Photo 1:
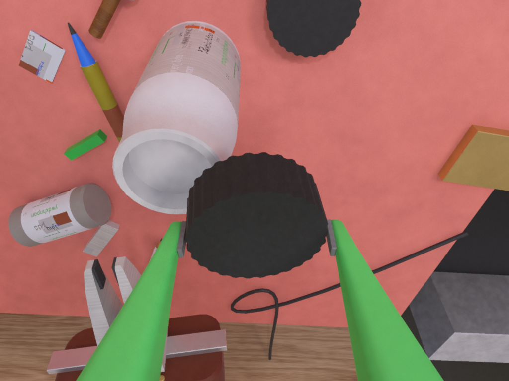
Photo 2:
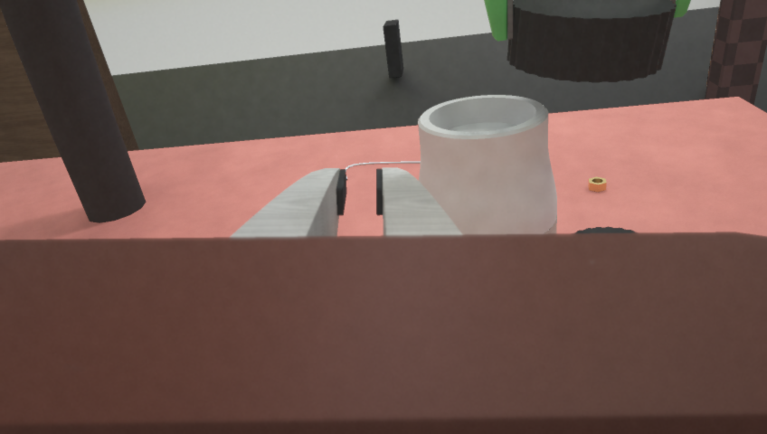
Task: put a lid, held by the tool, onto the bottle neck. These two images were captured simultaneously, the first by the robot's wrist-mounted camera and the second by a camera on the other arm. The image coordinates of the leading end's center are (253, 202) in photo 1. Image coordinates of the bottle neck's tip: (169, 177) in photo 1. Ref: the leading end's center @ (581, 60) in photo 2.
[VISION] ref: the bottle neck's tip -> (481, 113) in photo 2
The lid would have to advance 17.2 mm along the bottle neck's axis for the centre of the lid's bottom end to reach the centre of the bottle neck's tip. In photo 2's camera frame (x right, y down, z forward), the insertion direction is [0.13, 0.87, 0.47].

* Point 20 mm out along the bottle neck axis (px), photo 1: (161, 206)
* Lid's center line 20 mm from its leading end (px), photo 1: (257, 237)
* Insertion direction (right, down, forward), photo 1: [-0.01, -0.68, 0.74]
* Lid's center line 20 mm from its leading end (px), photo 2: (589, 7)
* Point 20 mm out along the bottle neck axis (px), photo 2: (479, 65)
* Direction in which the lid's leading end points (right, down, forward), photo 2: [0.04, 0.85, 0.53]
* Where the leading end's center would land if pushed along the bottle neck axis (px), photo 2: (579, 101)
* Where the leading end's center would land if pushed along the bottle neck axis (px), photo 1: (253, 177)
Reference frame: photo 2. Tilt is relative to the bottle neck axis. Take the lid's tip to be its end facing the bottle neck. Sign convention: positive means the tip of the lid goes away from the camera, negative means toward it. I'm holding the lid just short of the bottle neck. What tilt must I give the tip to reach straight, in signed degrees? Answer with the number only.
-2.1
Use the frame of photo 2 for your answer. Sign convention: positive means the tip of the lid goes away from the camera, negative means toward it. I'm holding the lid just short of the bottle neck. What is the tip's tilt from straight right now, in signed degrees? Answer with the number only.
2.1
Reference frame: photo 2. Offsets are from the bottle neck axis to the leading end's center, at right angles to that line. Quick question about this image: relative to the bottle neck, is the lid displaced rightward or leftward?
It's displaced rightward.
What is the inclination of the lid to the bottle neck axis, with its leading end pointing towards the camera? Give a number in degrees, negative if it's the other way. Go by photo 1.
2.4
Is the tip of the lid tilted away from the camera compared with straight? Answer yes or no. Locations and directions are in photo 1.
no
